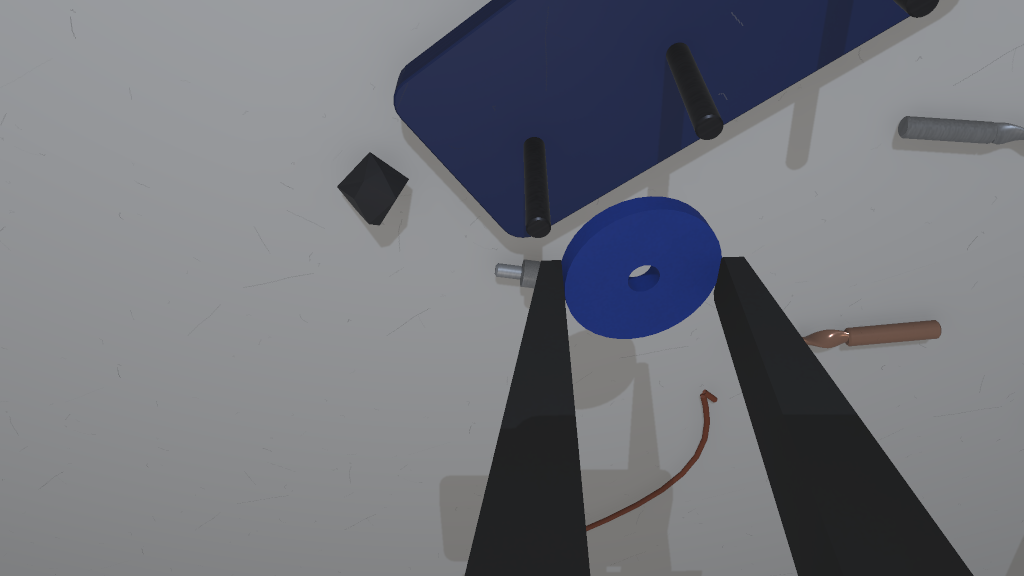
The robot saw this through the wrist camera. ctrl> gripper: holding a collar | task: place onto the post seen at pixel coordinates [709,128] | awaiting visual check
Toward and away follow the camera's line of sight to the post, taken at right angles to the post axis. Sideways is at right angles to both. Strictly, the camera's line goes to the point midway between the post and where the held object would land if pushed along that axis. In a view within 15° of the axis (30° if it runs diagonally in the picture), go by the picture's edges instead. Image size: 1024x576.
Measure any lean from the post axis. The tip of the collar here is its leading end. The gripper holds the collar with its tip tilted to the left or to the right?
The tip is tilted to the left.
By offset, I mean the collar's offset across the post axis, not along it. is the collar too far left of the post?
yes
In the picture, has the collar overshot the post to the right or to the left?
It has overshot to the left.
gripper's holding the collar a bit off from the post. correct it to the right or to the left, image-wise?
to the right
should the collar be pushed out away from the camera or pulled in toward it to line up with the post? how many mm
pulled in toward the camera, 7.9 mm
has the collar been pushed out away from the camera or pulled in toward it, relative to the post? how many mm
pushed out away from the camera, 7.9 mm
